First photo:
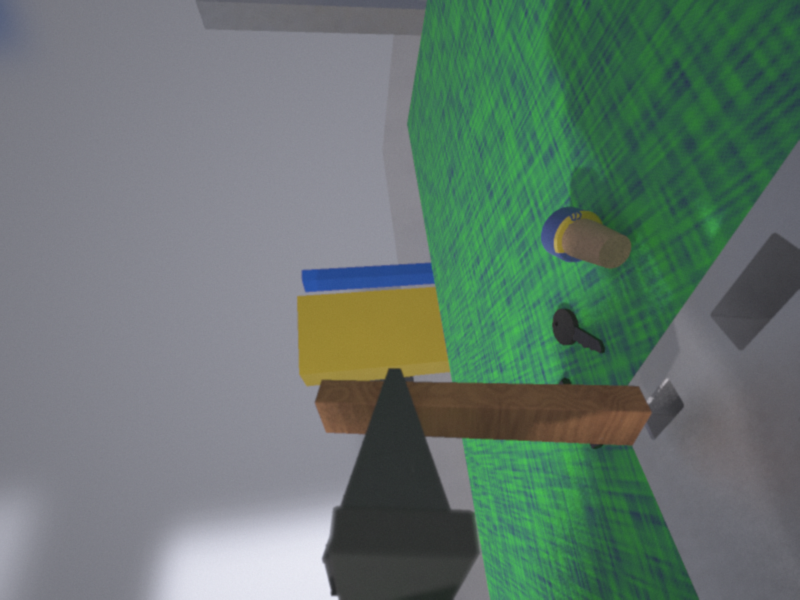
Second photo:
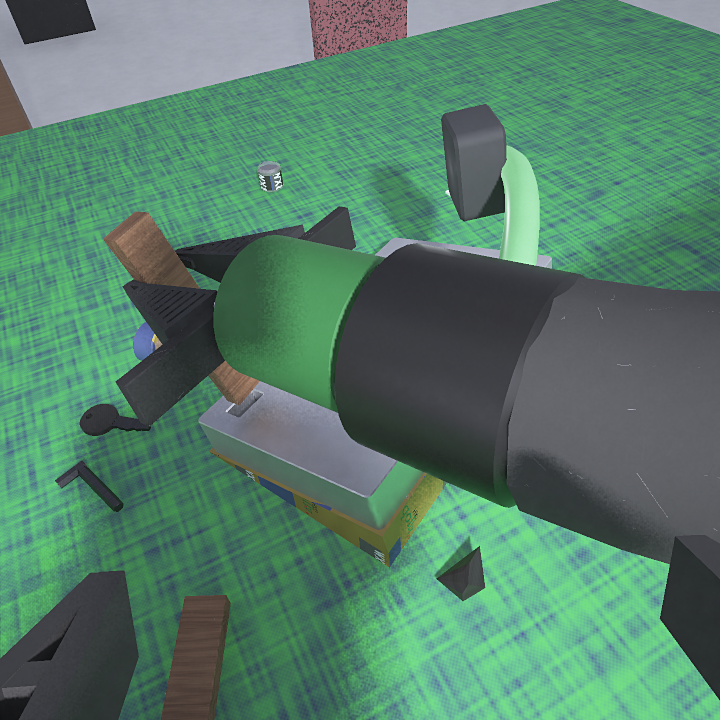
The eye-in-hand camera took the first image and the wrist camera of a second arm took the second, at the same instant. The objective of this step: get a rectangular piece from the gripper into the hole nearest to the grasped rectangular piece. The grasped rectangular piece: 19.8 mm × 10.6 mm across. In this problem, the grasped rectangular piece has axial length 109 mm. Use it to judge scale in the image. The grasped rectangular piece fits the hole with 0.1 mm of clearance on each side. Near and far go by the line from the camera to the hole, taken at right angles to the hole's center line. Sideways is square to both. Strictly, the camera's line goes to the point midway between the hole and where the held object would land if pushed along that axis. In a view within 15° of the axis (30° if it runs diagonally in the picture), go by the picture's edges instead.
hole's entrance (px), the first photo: (659, 409)
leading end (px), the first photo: (635, 416)
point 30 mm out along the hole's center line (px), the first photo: (571, 401)
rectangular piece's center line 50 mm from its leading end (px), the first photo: (483, 411)
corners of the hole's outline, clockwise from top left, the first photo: (666, 378), (683, 405), (652, 439), (639, 412)
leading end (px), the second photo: (244, 389)
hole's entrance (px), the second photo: (244, 402)
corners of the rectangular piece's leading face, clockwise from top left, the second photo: (249, 374), (262, 378), (239, 405), (226, 400)
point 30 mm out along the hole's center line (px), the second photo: (224, 362)
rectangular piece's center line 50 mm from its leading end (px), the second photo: (197, 324)
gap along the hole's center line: 0.010 m
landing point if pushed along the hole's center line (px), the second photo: (251, 403)
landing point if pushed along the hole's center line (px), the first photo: (667, 418)

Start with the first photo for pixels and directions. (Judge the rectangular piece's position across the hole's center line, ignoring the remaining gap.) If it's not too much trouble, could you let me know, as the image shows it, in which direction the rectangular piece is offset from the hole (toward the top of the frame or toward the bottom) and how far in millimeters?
Toward the bottom of the frame, 3 mm

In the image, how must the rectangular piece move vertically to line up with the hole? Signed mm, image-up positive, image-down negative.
+3 mm

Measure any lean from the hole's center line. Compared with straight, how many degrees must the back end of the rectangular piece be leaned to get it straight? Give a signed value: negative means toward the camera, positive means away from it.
-7°

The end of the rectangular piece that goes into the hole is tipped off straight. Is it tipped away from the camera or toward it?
toward

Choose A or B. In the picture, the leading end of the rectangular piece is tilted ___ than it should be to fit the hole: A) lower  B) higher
B

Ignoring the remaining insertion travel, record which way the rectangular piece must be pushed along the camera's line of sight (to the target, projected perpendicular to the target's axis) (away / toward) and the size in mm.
Away, 3 mm

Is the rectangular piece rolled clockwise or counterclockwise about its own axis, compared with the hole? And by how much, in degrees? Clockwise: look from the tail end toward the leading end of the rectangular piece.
0 deg

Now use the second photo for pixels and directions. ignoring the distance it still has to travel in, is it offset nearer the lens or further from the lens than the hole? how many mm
nearer the lens, 3 mm
